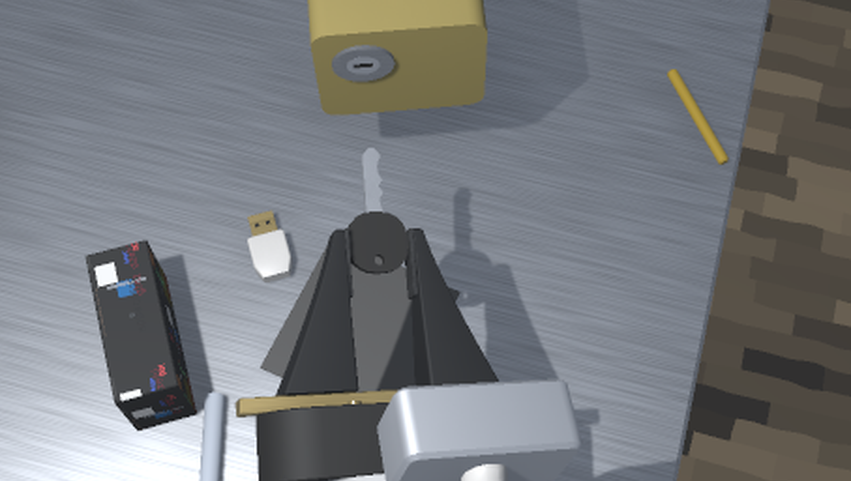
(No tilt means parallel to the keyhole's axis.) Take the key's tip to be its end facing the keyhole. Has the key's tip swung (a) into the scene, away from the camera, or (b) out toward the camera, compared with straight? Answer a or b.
b

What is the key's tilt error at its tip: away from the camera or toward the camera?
The tip is off by 11° toward the camera.

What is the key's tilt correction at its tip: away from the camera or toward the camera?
The tip needs 11° away from the camera.
